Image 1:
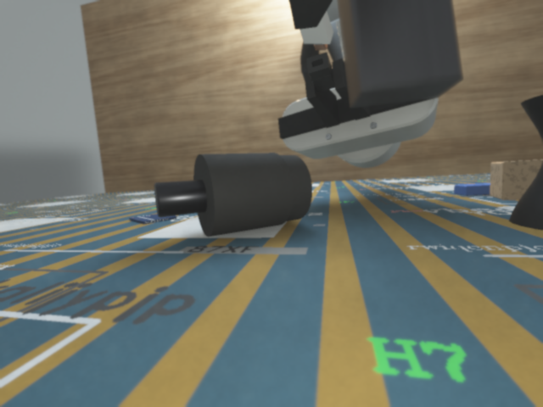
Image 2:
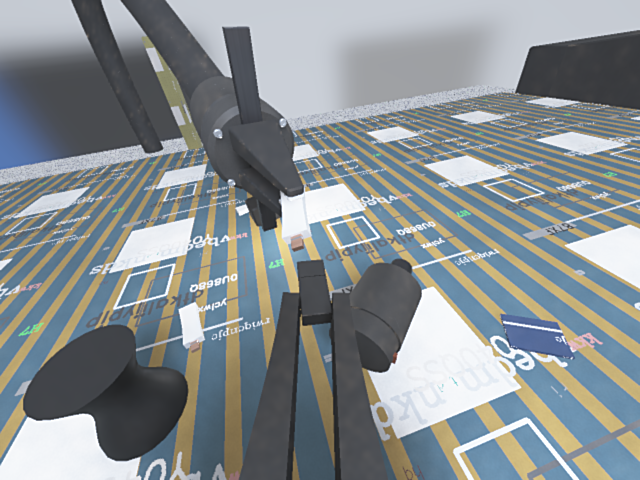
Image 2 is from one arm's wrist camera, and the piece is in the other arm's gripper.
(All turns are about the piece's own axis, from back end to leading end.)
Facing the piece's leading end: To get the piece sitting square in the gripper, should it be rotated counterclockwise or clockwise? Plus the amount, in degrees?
Clockwise, 22 deg
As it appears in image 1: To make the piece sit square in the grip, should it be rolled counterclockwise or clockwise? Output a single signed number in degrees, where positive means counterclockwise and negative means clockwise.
22
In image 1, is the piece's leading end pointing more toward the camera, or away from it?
Away
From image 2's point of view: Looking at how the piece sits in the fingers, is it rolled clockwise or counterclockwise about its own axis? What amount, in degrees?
Counterclockwise, 22 deg
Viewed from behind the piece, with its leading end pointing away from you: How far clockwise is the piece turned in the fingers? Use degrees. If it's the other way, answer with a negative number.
22
